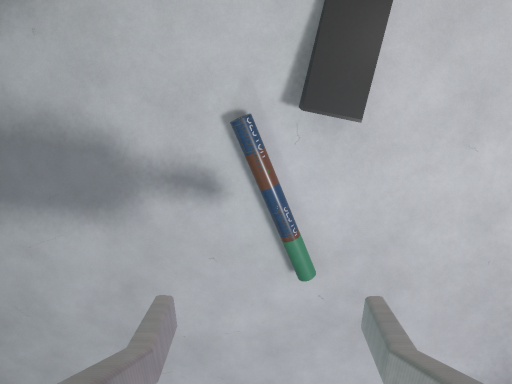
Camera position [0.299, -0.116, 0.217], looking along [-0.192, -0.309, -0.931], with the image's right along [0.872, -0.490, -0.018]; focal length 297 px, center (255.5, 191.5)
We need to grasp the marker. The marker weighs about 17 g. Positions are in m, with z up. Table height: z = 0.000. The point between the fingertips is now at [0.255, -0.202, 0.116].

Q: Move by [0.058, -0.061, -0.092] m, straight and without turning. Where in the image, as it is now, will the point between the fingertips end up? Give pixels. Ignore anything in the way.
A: [373, 248]

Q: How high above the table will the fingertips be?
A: 0.025 m

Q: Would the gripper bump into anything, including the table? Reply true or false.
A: false
